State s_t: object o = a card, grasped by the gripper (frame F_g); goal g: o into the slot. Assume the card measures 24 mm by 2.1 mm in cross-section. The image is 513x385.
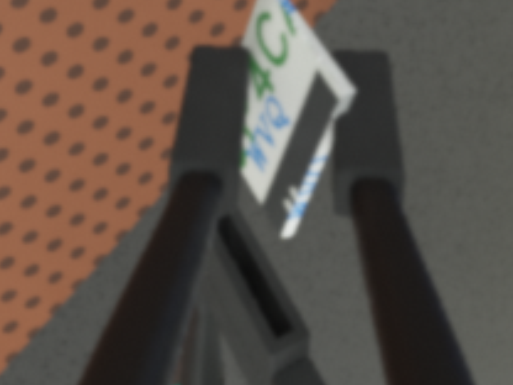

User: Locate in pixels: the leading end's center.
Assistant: (251, 177)
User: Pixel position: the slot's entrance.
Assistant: (251, 273)
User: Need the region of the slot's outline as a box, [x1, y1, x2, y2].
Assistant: [211, 213, 294, 339]
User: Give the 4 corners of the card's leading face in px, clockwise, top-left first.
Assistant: (213, 124), (224, 121), (291, 235), (280, 238)
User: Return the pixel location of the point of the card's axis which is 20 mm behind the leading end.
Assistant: (284, 90)
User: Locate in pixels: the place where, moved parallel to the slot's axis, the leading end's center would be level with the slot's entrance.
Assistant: (251, 273)
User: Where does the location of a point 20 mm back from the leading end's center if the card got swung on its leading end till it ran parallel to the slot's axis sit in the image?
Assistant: (250, 98)
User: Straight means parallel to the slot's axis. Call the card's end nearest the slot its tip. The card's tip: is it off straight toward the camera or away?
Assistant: Toward, by 6.6°.
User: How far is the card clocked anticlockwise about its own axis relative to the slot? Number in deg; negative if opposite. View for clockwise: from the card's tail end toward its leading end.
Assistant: 0.2
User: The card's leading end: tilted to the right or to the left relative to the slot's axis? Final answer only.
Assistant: left
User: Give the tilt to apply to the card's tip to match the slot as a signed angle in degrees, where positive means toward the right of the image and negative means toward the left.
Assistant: +15.2°
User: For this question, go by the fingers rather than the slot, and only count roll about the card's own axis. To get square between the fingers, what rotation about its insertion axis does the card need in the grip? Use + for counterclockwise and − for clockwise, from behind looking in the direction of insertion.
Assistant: -31.7°
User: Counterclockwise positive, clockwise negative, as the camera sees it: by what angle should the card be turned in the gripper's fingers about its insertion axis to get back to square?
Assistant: -31.7°
